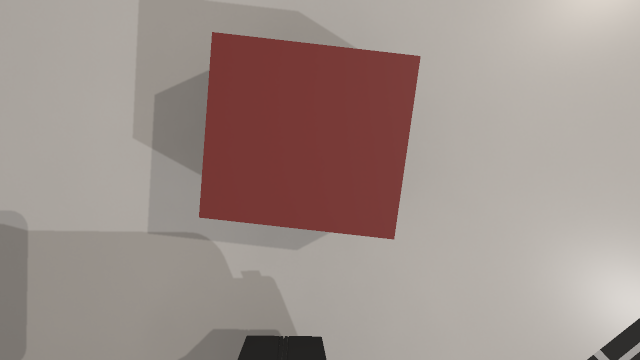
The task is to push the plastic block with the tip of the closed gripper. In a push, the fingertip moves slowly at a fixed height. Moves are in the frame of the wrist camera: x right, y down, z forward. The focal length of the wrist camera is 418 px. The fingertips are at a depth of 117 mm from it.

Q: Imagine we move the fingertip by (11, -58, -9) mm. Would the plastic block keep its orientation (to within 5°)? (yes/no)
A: no

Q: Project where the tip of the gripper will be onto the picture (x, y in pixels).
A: (326, 149)

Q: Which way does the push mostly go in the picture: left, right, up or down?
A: up

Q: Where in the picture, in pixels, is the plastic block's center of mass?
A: (308, 135)

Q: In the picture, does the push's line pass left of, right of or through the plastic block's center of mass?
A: Right of it
